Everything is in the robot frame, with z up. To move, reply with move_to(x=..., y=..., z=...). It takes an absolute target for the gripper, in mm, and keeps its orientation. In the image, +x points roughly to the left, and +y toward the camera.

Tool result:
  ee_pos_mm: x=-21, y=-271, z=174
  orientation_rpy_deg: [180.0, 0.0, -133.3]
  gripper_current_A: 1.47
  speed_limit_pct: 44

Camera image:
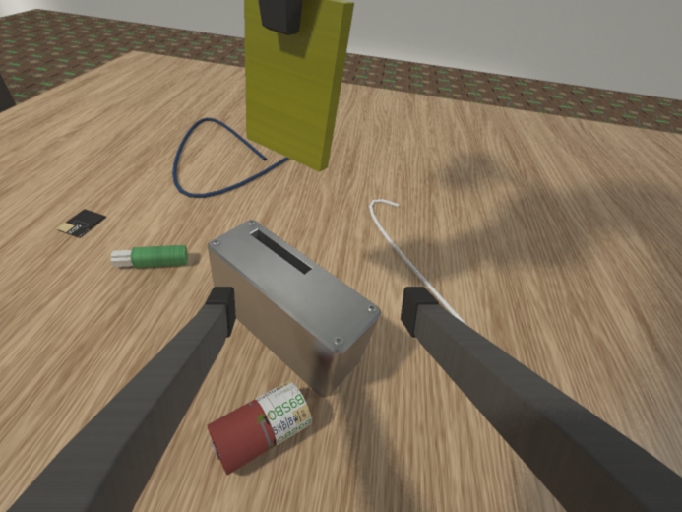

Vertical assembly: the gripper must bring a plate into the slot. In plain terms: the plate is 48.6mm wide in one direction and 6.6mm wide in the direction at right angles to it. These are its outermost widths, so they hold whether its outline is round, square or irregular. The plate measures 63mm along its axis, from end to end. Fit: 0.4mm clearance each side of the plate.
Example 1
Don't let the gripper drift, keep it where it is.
move_to(x=-21, y=-271, z=174)
